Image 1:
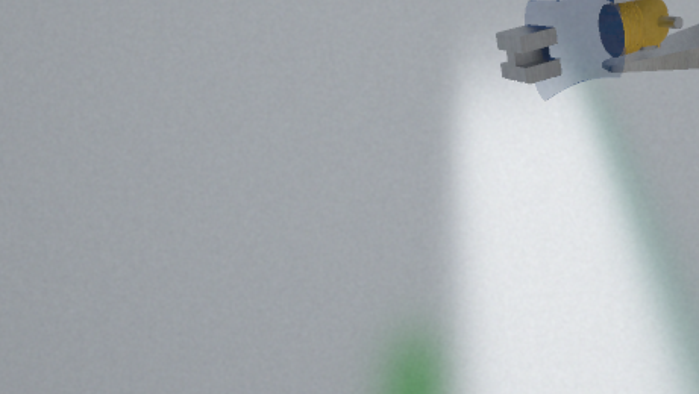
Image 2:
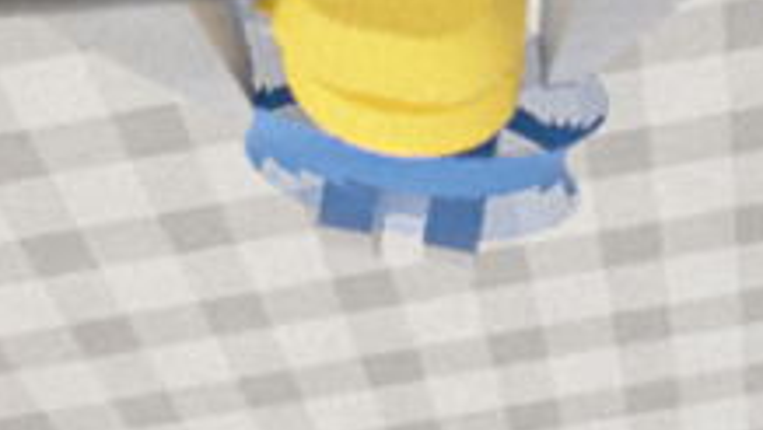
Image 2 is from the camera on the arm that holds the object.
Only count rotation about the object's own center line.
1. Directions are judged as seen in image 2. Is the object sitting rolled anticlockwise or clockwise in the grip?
Clockwise
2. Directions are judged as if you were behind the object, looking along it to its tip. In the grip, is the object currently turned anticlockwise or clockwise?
Clockwise
